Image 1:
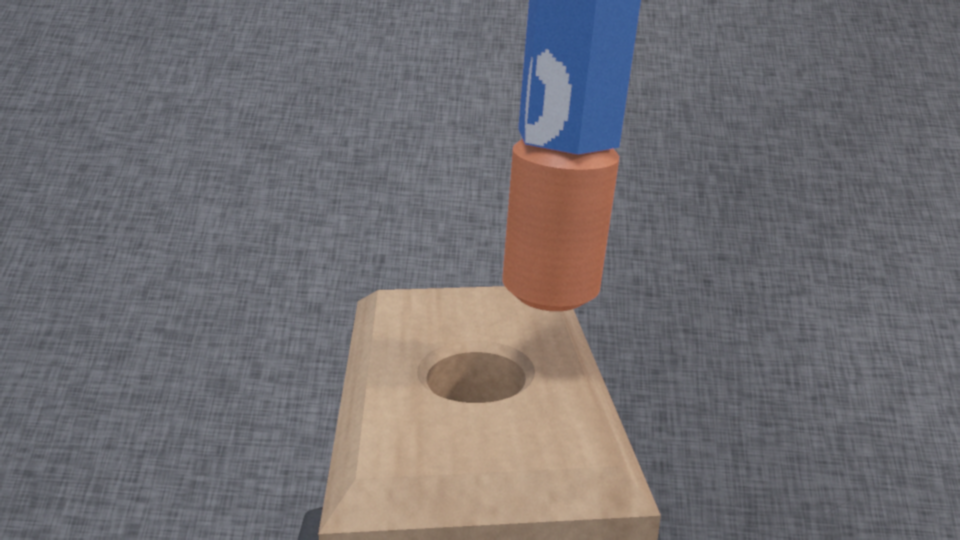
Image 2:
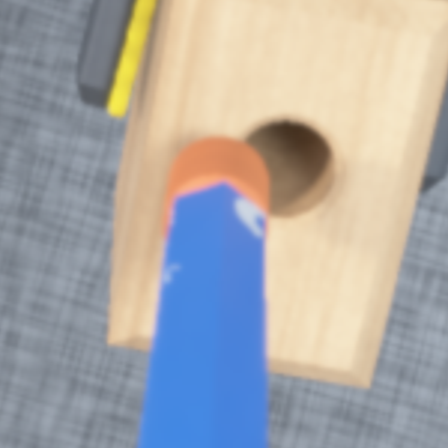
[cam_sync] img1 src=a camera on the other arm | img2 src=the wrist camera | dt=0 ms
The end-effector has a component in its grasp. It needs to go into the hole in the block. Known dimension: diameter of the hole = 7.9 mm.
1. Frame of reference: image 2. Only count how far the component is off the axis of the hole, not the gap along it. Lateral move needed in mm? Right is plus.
5.0 mm

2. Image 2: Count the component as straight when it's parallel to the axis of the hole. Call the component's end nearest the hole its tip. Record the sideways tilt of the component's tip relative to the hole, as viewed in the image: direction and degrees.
Right, 2.1°

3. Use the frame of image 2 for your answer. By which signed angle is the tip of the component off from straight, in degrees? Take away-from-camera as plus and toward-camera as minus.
+3.4°

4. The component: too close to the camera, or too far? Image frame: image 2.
Too close

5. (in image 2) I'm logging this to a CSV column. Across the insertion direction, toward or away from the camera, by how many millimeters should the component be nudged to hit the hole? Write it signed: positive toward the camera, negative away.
-2.5

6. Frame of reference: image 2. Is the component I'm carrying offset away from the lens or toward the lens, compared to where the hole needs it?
It's offset toward the lens.
